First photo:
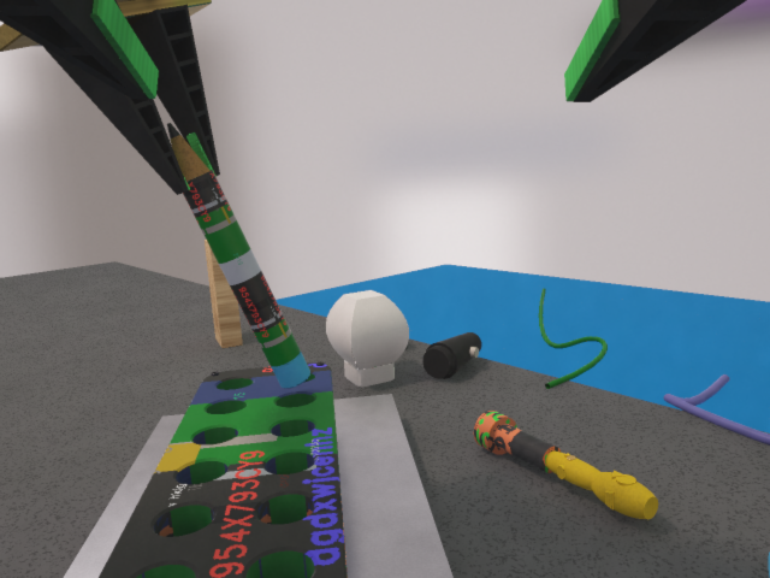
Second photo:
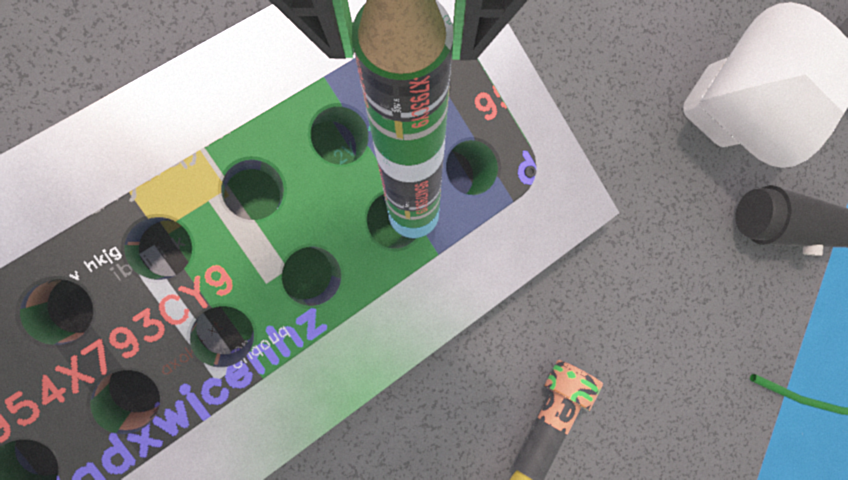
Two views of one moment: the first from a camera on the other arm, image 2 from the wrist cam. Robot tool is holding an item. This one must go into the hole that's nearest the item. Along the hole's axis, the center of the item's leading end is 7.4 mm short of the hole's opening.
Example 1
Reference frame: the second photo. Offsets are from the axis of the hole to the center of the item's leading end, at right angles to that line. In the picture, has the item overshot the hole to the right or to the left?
It has overshot to the right.
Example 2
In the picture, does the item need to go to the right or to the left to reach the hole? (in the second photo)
It needs to go to the left.
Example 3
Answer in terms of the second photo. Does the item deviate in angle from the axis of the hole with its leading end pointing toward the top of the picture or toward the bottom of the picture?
Down
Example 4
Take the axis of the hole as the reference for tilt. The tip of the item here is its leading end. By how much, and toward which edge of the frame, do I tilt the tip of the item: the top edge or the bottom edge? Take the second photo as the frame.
12° toward the top edge
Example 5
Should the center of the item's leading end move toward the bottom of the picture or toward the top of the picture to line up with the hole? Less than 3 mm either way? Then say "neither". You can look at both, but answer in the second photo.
neither
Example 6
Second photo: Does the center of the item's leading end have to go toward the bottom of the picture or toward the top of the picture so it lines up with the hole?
Down
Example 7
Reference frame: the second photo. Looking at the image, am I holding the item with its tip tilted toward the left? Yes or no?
No
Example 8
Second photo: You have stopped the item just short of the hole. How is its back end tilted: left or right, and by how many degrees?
Left, 15°
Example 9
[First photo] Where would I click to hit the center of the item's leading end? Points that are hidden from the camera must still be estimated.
(296, 380)
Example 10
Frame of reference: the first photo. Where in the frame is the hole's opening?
(295, 399)
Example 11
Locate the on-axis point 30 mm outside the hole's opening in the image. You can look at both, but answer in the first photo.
(289, 335)
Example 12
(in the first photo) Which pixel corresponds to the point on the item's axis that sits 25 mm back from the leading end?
(273, 333)
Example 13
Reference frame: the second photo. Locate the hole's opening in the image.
(395, 219)
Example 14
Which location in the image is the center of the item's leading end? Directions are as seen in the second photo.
(414, 214)
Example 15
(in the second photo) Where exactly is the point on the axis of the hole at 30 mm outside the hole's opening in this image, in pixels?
(420, 215)
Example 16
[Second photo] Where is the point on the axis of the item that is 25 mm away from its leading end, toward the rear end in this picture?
(412, 189)
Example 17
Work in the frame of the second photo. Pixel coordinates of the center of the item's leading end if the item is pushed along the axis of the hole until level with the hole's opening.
(408, 215)
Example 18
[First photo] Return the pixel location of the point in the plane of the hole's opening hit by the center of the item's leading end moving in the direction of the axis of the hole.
(297, 395)
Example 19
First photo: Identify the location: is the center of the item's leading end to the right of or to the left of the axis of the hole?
Right
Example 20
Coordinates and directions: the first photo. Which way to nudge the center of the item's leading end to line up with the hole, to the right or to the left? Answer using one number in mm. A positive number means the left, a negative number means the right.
+1.3
